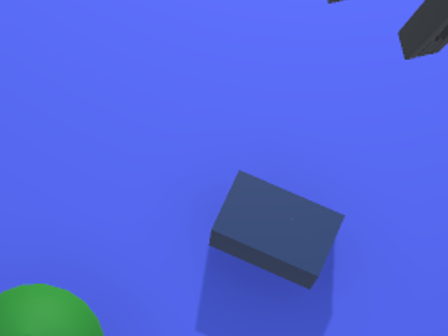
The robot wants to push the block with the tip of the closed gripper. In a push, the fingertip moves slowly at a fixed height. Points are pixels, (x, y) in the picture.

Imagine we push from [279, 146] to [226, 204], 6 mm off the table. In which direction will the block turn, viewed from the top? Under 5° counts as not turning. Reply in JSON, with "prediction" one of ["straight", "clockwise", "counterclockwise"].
{"prediction": "counterclockwise"}
